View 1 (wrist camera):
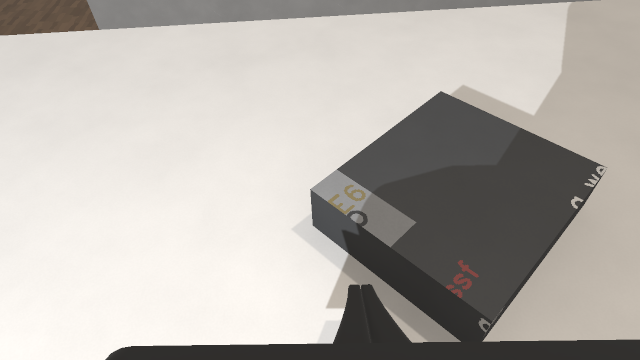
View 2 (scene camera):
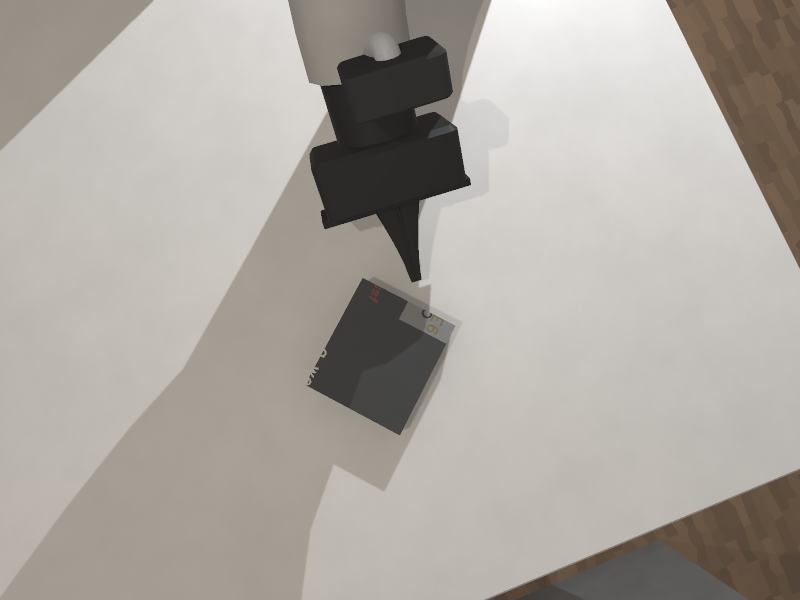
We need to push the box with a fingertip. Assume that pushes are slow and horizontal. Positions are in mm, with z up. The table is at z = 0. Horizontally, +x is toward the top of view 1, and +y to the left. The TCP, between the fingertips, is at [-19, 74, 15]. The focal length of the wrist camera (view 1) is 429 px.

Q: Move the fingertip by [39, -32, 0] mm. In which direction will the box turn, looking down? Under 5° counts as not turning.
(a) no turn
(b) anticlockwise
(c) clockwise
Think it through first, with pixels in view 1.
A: The push goes from [360, 307] to [433, 217].
In view 1, it goes mostly up.
The center of mass is at [454, 197]. Projected to the push's height, it's at [455, 193].
The push's line passes through the center of mass.
Pushing up, through the center of mass, slides it with almost no turn.
Answer: a

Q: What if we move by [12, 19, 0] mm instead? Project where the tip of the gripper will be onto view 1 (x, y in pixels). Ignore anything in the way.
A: [306, 277]

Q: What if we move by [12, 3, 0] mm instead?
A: [350, 276]

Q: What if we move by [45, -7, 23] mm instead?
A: [373, 168]

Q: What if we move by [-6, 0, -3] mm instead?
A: [362, 326]

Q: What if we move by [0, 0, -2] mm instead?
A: [360, 310]
